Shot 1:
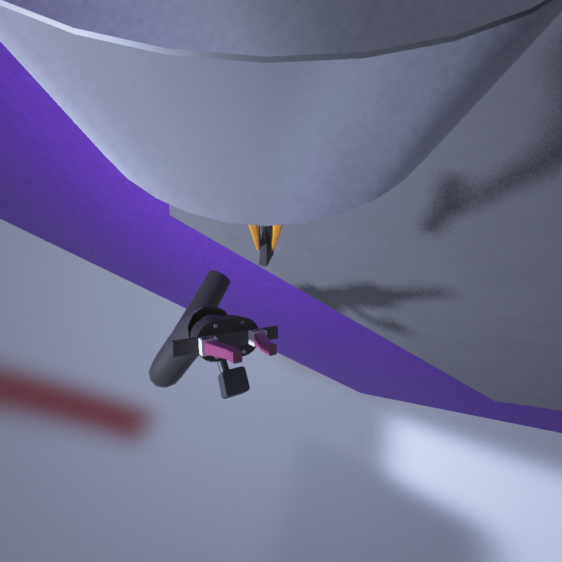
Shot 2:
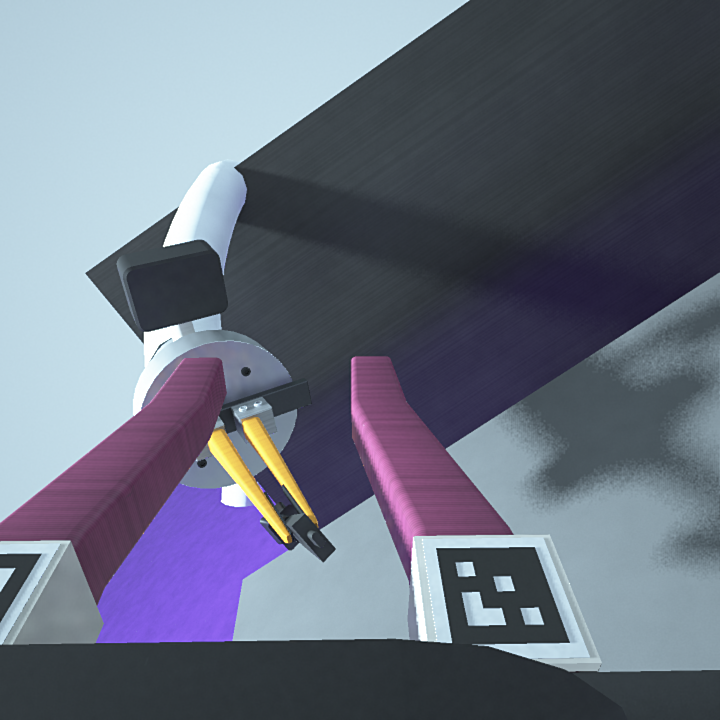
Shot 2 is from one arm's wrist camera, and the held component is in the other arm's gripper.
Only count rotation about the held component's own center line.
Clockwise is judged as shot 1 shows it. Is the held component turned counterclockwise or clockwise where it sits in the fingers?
Clockwise
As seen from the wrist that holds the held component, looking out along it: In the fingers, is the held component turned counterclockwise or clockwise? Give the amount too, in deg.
21° clockwise
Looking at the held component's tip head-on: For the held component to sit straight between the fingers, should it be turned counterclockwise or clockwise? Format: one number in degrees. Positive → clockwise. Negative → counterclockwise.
21
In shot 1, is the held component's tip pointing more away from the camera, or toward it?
Away
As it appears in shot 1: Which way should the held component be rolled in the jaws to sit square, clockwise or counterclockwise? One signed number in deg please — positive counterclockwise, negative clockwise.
21
